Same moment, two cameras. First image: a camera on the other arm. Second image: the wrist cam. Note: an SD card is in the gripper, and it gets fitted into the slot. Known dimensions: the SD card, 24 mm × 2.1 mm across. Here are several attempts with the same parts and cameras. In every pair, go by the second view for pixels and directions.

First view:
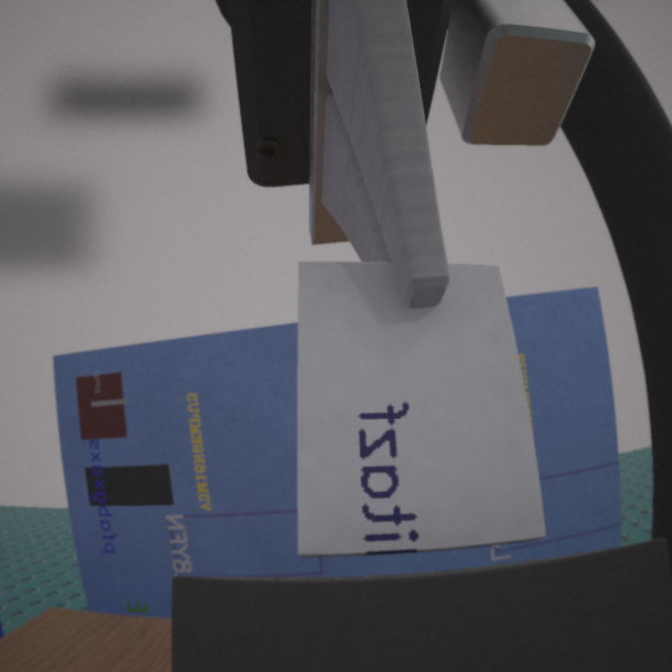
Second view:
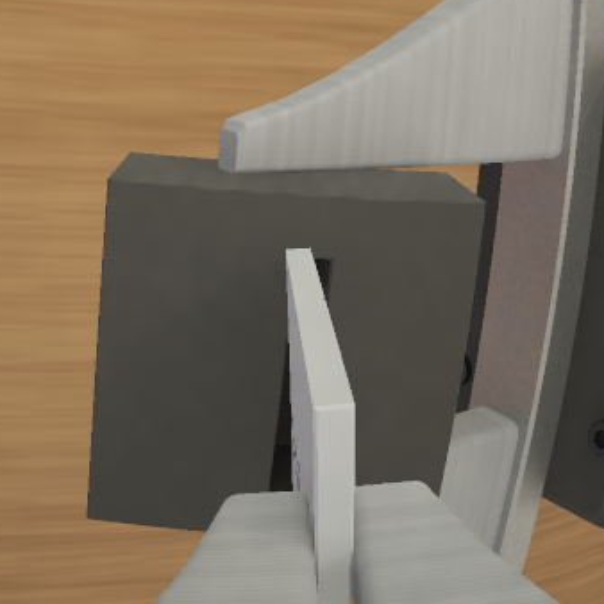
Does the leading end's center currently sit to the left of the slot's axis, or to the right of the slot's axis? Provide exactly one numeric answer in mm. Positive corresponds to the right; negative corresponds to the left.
0.4
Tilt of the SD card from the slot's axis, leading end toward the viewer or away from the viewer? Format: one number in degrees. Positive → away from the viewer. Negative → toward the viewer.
0
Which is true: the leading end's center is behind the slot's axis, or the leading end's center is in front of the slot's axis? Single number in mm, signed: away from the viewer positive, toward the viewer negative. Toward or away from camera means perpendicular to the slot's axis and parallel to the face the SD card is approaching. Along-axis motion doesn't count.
-2.0
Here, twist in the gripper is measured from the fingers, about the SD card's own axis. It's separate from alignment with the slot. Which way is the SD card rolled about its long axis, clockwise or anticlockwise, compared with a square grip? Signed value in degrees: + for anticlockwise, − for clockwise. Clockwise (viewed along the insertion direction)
0
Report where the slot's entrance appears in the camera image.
(298, 389)
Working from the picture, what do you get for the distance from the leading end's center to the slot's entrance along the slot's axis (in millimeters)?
2.1

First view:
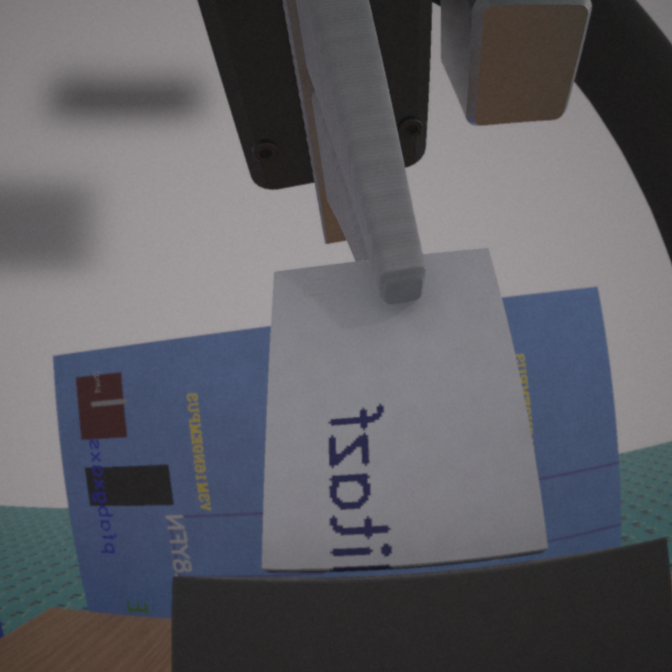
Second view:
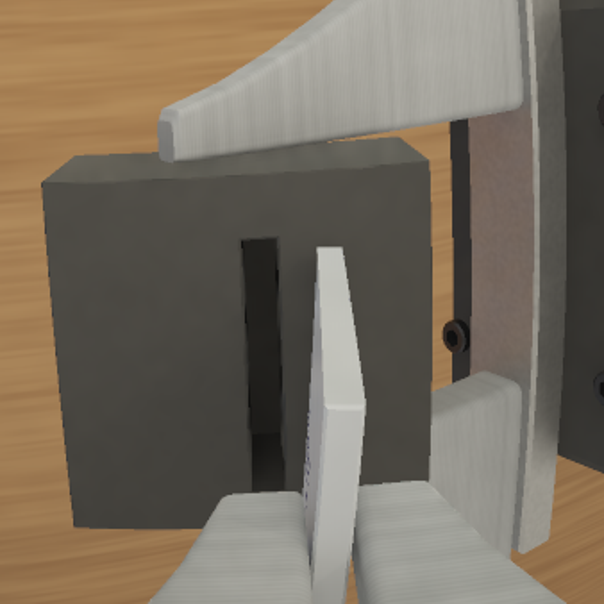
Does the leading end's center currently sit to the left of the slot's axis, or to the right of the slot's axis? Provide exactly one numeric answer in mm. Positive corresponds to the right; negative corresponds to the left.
5.0
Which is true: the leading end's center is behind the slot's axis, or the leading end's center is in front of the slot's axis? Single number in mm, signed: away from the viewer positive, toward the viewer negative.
0.8
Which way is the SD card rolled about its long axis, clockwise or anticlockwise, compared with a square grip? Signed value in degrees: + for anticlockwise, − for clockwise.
-4
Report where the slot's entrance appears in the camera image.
(264, 373)
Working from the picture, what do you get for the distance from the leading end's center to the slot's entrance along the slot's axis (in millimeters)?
0.6
